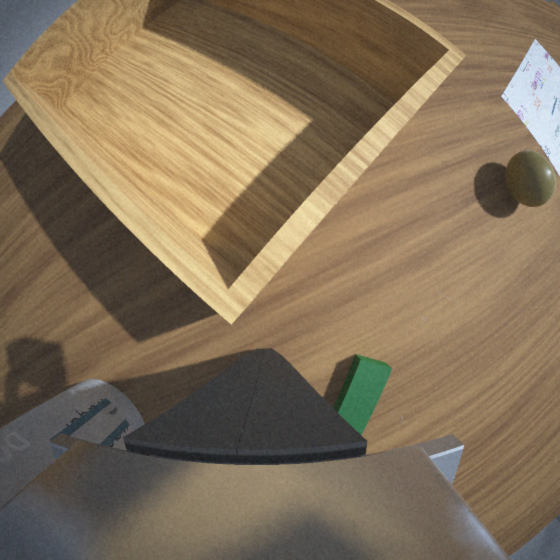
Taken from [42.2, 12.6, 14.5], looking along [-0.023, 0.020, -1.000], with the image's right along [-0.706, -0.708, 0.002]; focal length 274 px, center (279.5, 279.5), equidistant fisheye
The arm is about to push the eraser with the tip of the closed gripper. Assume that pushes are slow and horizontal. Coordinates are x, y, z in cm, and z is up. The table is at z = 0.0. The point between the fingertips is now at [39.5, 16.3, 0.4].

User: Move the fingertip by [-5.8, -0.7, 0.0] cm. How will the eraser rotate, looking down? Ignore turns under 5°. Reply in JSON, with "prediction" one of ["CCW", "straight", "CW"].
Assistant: {"prediction": "CCW"}

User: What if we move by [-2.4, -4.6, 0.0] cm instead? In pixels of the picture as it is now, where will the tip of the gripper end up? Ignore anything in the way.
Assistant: [358, 329]

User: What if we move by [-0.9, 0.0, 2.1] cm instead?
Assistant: [276, 385]

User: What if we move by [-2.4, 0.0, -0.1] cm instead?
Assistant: [296, 386]

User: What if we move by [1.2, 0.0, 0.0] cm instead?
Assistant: [248, 343]

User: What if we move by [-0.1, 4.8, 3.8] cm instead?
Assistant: [189, 448]
